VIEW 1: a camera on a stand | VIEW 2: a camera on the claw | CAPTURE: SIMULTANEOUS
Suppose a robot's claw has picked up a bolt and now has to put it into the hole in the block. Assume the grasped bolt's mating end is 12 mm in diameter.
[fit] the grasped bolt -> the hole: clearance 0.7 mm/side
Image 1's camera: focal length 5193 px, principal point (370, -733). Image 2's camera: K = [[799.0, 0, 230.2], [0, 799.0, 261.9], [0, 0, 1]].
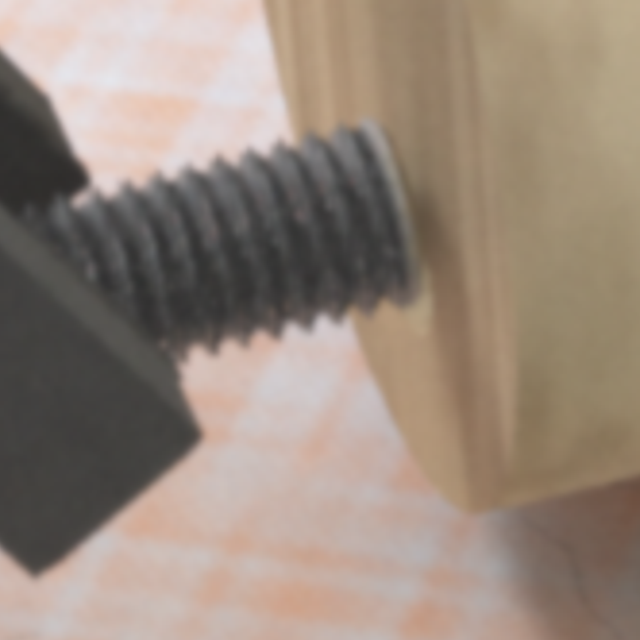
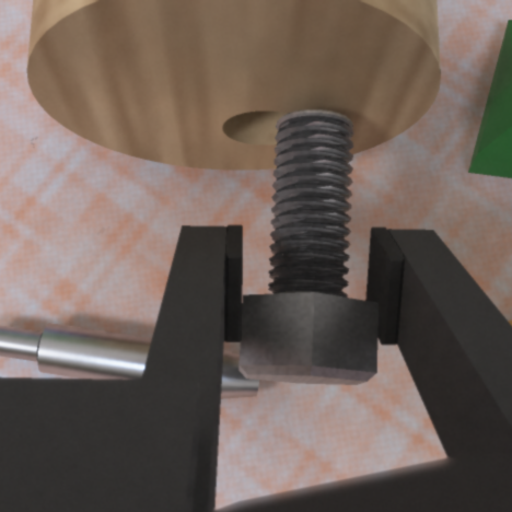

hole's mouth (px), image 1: (397, 227)
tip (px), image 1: (396, 209)
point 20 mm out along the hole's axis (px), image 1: (85, 302)
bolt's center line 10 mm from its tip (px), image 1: (235, 250)
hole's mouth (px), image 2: (264, 128)
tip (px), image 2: (314, 123)
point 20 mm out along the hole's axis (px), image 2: (262, 249)
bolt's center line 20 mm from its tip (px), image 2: (309, 252)
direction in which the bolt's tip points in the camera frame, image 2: [0.06, -0.98, 0.20]
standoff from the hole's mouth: 1.9 mm
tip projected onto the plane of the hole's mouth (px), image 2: (314, 111)
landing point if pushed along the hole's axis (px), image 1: (427, 202)
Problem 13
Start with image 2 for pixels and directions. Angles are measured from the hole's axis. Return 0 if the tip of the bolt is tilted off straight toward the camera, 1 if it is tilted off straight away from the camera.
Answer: 0
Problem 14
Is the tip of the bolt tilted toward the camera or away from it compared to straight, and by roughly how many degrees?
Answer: Toward the camera, 3°
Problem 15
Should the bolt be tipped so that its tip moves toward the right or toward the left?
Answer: Its tip should move toward the left.
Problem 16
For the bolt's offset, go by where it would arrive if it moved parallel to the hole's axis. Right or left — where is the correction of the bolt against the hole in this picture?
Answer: Left
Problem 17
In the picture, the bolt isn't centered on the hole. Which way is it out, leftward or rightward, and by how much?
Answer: Rightward, 7.9 mm
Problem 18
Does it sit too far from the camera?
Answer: No.
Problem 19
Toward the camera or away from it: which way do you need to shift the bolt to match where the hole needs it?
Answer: Away
